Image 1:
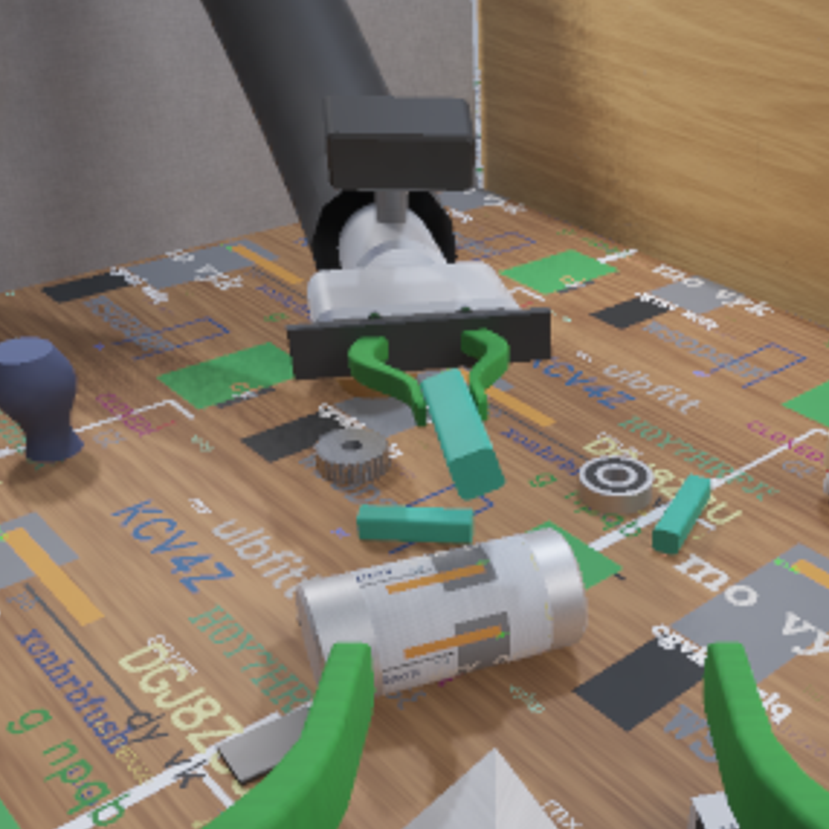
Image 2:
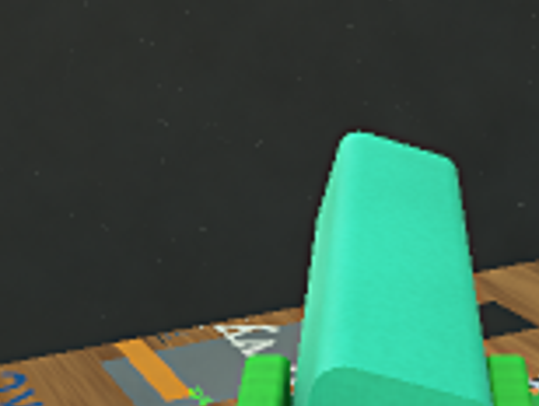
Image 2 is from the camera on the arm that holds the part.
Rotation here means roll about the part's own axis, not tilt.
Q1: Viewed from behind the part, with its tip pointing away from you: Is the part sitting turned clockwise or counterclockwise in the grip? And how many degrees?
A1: clockwise, 17°

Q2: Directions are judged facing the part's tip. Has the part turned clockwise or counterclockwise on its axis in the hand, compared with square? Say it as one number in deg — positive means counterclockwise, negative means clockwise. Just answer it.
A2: 17

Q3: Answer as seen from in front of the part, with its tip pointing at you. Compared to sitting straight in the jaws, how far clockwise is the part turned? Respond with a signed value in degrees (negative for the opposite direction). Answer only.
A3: -17

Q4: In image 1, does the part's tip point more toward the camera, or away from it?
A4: toward

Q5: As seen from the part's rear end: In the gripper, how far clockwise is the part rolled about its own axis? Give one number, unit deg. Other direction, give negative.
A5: 17
